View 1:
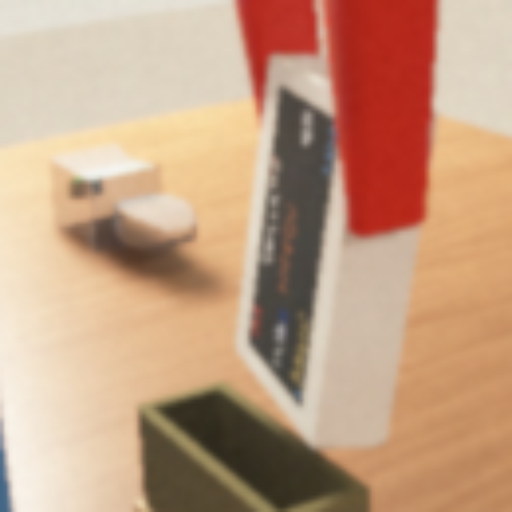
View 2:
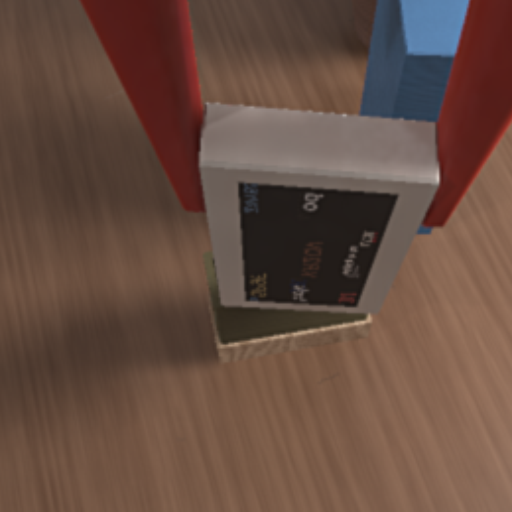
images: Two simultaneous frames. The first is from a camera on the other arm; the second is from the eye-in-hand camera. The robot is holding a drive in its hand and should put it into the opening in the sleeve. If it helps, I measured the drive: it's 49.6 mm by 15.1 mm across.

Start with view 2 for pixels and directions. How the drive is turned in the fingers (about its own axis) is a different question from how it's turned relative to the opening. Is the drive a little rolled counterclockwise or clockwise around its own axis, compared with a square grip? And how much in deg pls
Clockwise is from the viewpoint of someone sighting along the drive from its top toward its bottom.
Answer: 2° counterclockwise

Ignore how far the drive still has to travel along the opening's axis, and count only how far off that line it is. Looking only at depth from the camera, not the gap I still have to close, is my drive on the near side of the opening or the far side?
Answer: It's on the near side.

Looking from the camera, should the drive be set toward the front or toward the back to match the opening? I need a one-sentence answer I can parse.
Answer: It should be set toward the back.

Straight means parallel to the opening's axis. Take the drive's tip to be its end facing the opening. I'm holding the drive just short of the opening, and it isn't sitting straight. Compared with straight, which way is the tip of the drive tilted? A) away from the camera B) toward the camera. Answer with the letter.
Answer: A

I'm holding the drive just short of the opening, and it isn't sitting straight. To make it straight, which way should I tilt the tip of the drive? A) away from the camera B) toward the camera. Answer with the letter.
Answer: B

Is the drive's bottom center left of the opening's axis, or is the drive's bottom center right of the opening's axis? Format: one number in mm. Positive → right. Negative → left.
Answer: 3.7

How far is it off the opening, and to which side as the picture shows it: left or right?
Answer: 3.7 mm to the right

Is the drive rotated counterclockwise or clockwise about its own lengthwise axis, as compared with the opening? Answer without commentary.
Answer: Clockwise

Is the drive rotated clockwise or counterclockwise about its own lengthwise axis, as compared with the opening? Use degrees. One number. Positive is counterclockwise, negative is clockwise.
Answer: -14

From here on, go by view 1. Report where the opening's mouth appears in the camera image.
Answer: (246, 445)

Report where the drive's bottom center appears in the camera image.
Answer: (304, 396)

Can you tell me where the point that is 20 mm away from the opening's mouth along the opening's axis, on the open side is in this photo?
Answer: (244, 357)

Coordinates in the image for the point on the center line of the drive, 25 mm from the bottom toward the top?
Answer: (320, 282)

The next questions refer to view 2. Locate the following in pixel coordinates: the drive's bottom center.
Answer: (301, 289)

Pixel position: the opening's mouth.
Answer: (291, 266)

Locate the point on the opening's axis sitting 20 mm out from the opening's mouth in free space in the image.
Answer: (292, 226)

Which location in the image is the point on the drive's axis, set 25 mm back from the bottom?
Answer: (307, 247)

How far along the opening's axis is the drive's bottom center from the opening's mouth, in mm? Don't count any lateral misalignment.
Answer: 7.2 mm

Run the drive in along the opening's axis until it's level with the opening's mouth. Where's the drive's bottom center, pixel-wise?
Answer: (300, 301)

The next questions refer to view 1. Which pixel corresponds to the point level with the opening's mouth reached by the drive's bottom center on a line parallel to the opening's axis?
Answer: (304, 427)

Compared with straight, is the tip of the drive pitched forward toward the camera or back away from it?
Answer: The tip is pitched forward toward the camera.

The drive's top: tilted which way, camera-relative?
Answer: Away from the camera.
